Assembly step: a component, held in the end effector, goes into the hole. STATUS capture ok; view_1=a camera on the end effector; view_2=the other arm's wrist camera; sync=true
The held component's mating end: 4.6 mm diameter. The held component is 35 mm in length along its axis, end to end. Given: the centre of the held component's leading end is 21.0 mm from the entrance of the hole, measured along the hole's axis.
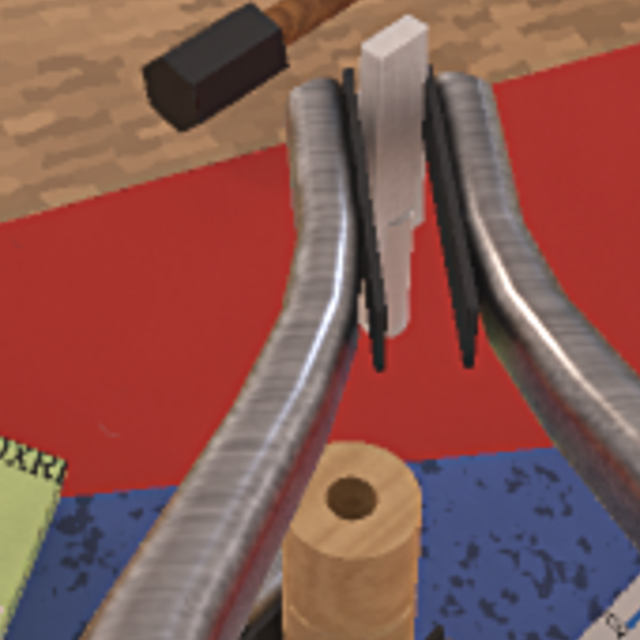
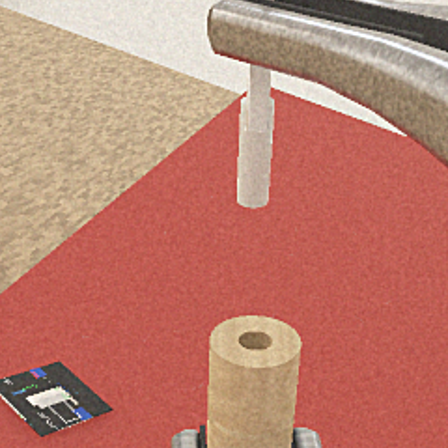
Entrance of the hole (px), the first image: [351, 498]
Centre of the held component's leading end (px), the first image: [383, 320]
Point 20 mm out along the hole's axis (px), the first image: [354, 366]
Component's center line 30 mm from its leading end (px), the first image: [392, 81]
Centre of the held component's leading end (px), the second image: [252, 201]
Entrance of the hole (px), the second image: [255, 340]
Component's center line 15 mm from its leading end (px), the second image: [257, 101]
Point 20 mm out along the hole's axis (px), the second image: [262, 224]
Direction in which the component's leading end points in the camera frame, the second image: [0.00, 0.82, 0.57]
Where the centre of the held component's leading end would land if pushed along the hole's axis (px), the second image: [245, 321]
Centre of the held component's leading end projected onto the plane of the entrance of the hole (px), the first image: [377, 459]

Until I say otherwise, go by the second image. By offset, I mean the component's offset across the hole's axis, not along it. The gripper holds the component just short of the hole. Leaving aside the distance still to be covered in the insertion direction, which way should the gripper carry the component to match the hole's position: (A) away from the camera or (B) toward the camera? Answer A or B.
B

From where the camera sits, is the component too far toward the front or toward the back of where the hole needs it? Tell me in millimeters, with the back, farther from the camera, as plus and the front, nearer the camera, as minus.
+5.3 mm

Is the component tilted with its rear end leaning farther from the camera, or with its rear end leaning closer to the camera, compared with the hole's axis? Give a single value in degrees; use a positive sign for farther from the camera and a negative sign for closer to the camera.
0

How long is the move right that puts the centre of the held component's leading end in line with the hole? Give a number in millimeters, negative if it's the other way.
+1.6

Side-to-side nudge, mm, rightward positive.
1.6 mm

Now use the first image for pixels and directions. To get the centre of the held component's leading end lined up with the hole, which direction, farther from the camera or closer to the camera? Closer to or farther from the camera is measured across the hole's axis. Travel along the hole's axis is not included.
Closer

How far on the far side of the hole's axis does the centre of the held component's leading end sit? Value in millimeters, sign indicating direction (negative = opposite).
+4.9
